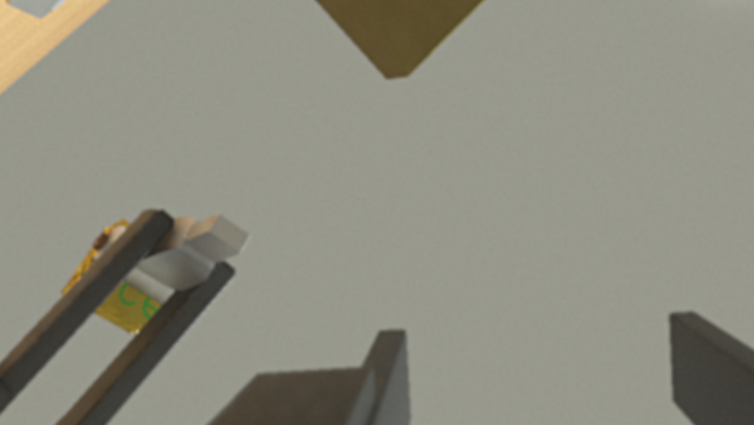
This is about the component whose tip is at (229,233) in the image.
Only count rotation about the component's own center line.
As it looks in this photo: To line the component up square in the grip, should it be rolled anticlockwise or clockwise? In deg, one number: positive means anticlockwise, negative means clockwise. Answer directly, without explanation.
-7

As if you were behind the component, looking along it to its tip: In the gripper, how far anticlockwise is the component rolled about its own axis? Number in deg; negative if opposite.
-7
